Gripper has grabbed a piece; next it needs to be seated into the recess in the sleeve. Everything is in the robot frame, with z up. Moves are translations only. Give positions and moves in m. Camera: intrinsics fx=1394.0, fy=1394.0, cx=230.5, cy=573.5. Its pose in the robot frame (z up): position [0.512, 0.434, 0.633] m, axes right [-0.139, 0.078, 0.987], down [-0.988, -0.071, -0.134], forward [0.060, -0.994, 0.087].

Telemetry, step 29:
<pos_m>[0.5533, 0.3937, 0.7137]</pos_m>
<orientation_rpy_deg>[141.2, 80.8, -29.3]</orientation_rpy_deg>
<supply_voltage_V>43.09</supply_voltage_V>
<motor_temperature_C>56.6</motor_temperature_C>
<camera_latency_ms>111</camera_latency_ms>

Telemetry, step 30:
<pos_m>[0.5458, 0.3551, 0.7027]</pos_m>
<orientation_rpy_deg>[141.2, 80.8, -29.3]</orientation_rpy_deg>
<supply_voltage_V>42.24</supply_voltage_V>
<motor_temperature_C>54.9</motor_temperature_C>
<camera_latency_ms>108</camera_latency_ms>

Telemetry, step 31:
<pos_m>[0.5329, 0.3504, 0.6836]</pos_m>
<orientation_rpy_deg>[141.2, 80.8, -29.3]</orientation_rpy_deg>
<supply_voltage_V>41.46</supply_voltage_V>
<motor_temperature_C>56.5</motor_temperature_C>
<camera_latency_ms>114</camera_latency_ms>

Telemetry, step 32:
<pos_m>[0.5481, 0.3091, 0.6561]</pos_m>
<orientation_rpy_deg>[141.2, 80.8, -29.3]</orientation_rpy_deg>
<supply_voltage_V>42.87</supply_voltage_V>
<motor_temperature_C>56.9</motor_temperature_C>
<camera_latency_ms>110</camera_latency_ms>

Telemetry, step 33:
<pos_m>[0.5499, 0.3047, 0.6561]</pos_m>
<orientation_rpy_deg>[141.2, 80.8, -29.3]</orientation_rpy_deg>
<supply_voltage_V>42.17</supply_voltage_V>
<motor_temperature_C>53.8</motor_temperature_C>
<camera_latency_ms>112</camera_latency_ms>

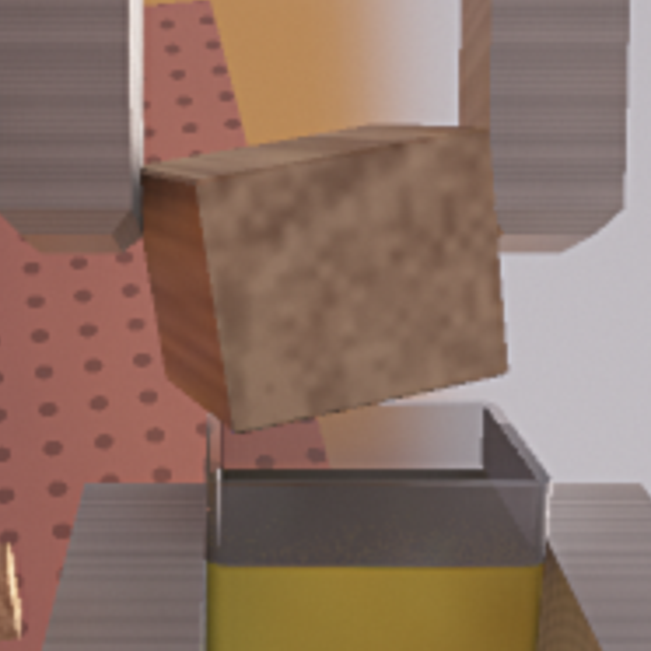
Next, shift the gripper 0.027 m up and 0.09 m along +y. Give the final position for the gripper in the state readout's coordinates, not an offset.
[0.5499, 0.3947, 0.6831]
